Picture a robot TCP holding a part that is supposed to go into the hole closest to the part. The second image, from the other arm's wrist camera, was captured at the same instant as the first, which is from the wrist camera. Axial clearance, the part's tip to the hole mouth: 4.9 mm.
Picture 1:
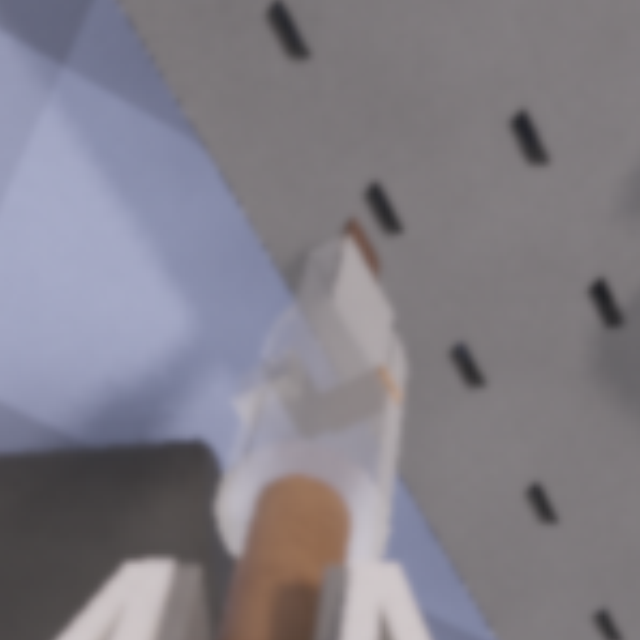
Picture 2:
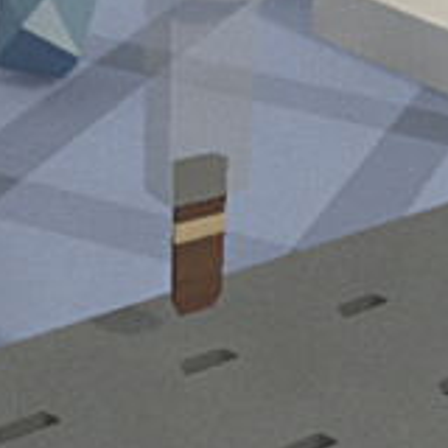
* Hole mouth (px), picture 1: (382, 211)
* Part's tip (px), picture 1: (361, 238)
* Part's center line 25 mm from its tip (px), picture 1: (342, 332)
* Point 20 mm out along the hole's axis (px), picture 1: (375, 286)
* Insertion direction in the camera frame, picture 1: [0.00, -0.58, 0.81]
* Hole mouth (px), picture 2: (206, 360)
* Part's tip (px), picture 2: (193, 309)
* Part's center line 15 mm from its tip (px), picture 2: (197, 169)
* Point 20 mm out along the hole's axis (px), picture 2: (206, 180)
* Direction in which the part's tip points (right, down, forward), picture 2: [-0.12, 0.77, 0.63]
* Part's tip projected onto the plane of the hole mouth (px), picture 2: (194, 350)
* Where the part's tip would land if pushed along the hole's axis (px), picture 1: (363, 220)
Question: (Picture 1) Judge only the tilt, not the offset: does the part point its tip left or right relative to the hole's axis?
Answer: Right
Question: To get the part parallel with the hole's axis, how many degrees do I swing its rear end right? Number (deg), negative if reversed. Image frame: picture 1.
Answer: 1.7
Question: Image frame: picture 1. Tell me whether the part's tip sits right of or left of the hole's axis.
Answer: Left
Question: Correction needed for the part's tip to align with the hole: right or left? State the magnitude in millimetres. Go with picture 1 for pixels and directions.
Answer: Right, 1.8 mm
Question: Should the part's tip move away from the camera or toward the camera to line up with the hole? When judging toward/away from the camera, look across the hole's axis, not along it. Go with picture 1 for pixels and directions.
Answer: Toward
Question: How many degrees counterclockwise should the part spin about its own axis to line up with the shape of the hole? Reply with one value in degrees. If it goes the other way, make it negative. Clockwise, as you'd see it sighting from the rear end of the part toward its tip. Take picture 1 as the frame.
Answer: -0.9
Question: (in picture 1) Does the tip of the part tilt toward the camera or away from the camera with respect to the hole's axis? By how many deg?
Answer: Away, 1.8 degrees
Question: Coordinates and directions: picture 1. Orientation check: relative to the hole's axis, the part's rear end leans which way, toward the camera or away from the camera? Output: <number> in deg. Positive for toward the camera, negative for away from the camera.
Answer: 1.8
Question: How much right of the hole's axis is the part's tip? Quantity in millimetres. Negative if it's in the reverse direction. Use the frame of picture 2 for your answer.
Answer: -1.3
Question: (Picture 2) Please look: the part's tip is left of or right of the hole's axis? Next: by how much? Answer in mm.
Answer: Left, 1.3 mm
